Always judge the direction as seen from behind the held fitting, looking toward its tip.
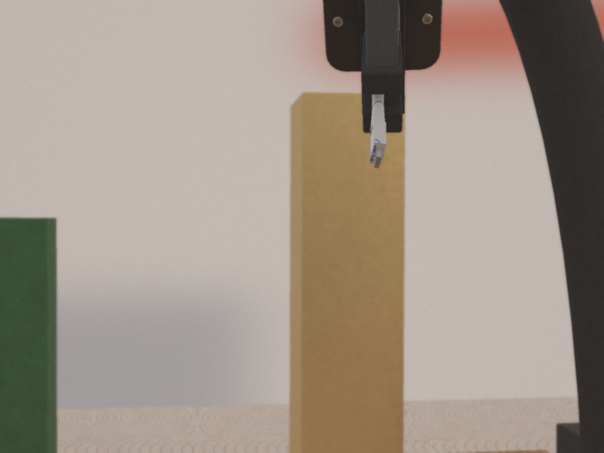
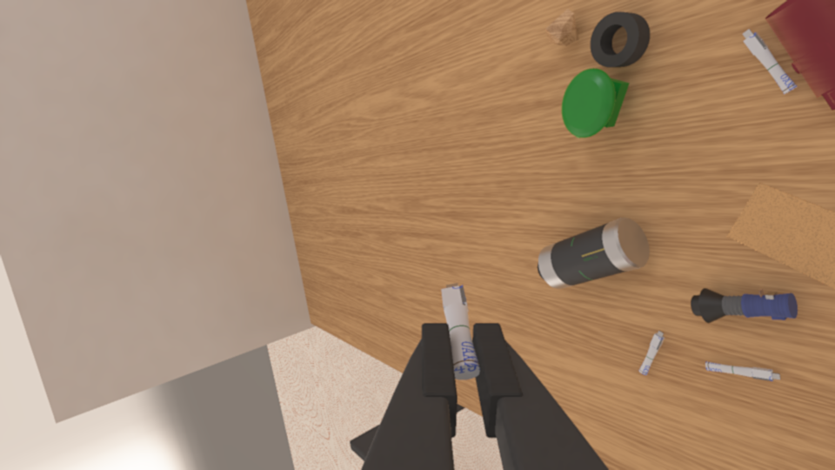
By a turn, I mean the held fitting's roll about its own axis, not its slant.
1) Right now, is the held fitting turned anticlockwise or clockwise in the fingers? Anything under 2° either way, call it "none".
anticlockwise
